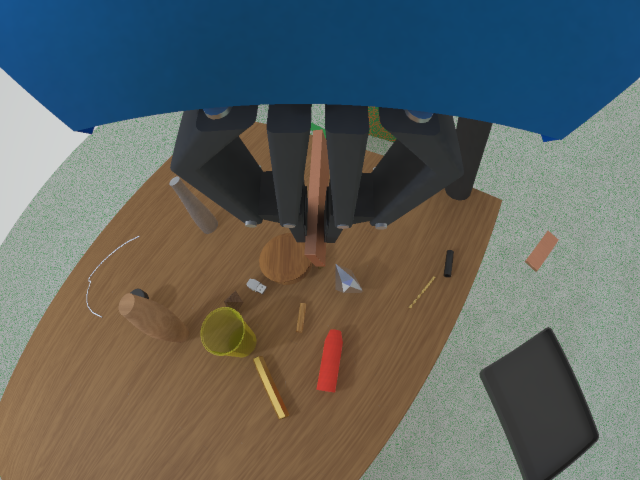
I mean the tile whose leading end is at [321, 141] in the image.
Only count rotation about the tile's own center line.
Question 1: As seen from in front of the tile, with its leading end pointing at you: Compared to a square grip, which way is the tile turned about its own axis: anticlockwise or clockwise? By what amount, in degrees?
clockwise, 13°
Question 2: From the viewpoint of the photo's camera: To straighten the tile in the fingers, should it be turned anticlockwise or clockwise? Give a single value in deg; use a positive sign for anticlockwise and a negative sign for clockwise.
-13
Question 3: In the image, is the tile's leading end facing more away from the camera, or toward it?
away
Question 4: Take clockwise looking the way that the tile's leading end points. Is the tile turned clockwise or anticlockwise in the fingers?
anticlockwise
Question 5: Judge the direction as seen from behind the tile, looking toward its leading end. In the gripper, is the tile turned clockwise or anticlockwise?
anticlockwise
